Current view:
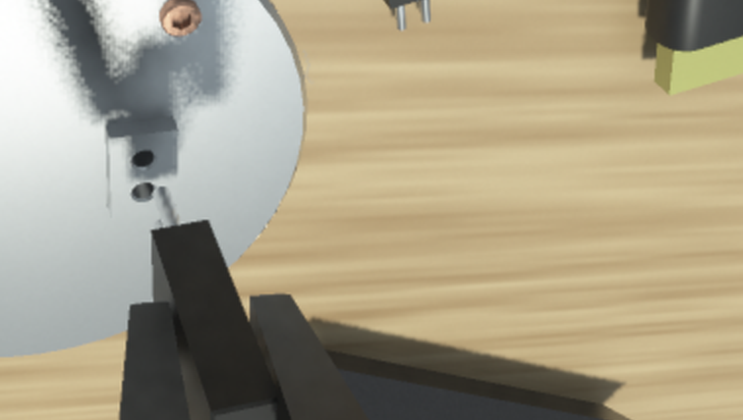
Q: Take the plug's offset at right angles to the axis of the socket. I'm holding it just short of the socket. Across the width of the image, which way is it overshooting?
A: To the right.

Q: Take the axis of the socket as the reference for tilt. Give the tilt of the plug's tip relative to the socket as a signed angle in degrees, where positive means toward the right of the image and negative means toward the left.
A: -2°
